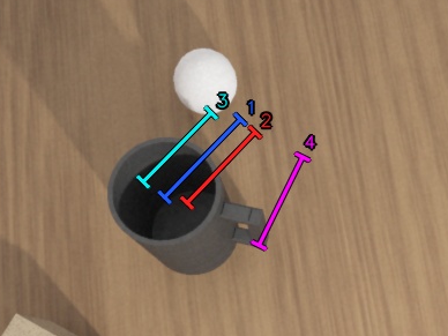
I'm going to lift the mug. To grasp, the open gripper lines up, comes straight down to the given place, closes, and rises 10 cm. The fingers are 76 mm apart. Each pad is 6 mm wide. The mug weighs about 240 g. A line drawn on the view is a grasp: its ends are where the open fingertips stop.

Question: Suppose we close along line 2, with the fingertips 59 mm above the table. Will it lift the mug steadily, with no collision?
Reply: Yes
